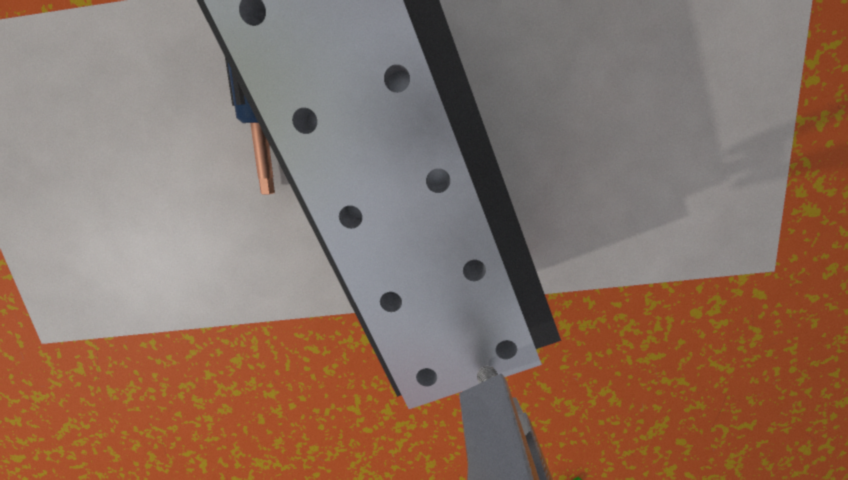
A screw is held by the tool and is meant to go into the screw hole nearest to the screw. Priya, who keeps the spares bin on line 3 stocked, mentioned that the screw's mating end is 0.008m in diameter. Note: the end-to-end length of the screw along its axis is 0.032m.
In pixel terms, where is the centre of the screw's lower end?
(486, 374)
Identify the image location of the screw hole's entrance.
(506, 349)
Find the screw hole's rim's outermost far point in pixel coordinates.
(508, 359)
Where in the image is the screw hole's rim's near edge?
(503, 340)
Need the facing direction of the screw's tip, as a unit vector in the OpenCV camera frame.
[-0.04, -0.22, 0.97]
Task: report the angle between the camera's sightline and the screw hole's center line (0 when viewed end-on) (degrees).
32
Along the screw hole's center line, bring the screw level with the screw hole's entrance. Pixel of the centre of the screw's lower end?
(485, 368)
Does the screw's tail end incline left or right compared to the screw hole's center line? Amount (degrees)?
5 degrees right
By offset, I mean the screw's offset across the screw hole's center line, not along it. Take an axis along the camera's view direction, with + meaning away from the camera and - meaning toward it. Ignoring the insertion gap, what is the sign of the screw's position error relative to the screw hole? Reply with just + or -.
+
